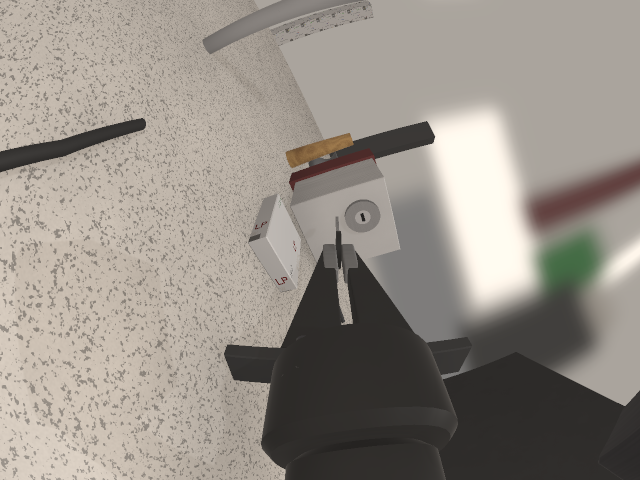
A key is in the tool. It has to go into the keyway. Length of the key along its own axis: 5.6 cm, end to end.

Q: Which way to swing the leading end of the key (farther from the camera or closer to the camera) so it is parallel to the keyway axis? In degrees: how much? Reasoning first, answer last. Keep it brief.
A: Leading end at (336, 218)
50 mm back along its center line: (338, 255)
If it were straight, that would be at (340, 256)
The difference has a component of 1.4 px closer to the camera
At about 1.2 px/mm, that's 1.4 / 1.2 = 1.2 mm
Its tail end leans asin(1.2 / 50) = 1° that way, so its leading end points farther from the camera
Answer: 1° closer

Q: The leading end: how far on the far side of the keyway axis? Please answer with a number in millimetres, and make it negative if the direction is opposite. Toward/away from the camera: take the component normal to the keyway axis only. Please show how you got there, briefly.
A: Leading end at (336, 218), keyway at (362, 217)
Gap along the axis ≈ 14.0 mm
Pushed straight in, it lands at (335, 210)
Its miss has a component of 11.6 px closer to the camera
Scale that way ≈ 0.99 px/mm
Offset = 11.6 / 0.99 = 11.7 mm
Answer: -11.7

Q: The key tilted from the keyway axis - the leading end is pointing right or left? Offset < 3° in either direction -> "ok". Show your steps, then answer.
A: Leading end at (336, 218)
50 mm back along its center line: (338, 255)
If it were straight, that would be at (340, 256)
The difference has a component of 1.9 px left
At about 1.51 px/mm, that's 1.9 / 1.51 = 1.3 mm
Its tail end leans asin(1.3 / 50) = 1° that way, so its leading end points right
Answer: ok

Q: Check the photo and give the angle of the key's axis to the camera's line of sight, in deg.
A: 29

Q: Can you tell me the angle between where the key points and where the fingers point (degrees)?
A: 9
